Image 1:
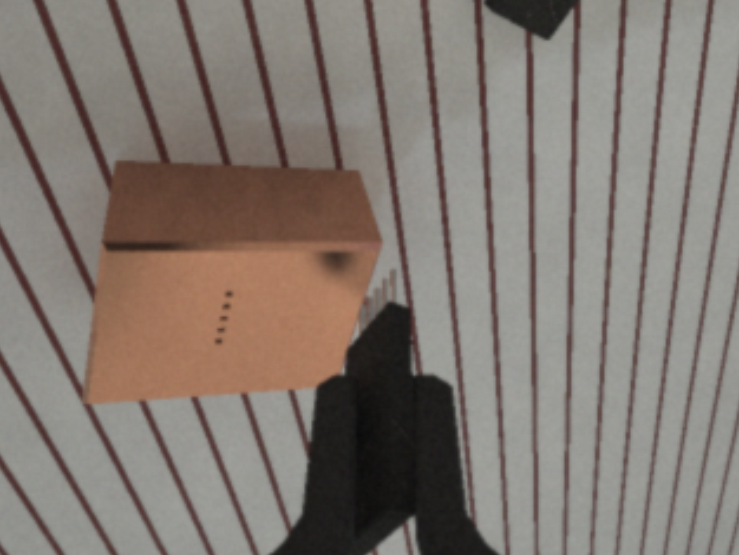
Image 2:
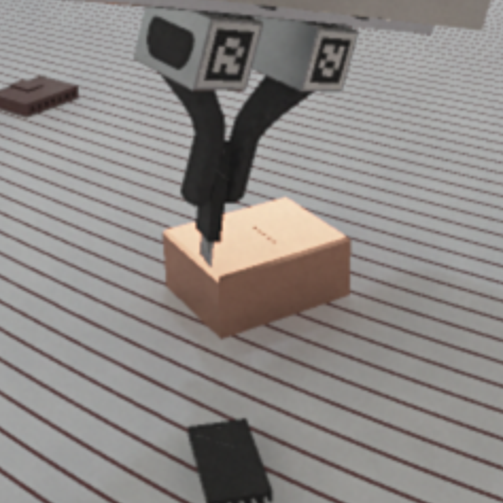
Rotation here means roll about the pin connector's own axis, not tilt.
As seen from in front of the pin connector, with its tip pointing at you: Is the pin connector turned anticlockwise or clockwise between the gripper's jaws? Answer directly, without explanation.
Anticlockwise

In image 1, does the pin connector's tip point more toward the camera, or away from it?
Away

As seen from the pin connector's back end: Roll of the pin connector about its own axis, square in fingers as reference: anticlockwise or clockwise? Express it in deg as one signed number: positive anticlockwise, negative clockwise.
-29.2

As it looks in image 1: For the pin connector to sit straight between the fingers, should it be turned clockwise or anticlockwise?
Anticlockwise
